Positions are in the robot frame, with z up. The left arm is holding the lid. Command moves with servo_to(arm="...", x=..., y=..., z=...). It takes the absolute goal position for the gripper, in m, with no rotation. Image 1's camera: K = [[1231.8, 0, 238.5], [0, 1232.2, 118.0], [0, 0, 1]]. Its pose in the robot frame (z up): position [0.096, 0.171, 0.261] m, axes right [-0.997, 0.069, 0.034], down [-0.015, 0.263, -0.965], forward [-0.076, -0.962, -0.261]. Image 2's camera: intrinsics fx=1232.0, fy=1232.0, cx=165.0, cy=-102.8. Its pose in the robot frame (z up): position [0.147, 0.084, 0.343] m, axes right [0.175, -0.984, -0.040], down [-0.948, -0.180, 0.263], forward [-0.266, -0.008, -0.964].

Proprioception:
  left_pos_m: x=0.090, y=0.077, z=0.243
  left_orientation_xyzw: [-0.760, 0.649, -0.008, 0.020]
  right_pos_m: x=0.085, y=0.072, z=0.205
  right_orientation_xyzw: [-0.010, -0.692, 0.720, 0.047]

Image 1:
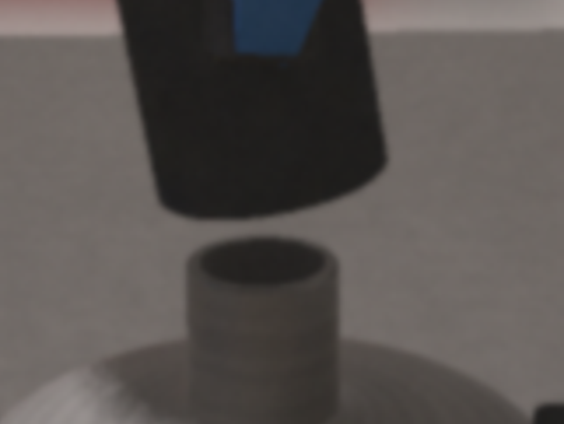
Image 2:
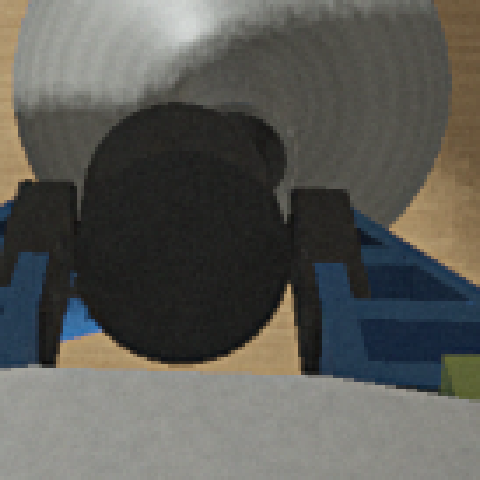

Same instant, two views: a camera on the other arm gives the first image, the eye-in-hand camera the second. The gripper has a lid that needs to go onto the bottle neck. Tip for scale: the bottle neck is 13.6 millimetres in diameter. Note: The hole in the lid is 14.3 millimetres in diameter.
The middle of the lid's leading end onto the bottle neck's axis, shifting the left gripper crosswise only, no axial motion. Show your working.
Now at x=0.090, y=0.077, z=0.243
Move by x=0.000, y=-0.006, z=0.000
x: 0.090 + 0.000 = 0.090
y: 0.077 - 0.006 = 0.071
z: 0.243 + 0.000 = 0.243
So: servo_to(arm="left", x=0.090, y=0.071, z=0.243)
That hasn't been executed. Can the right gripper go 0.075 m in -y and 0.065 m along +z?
servo_to(arm="right", x=0.085, y=-0.003, z=0.270)
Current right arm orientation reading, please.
[-0.010, -0.692, 0.720, 0.047]
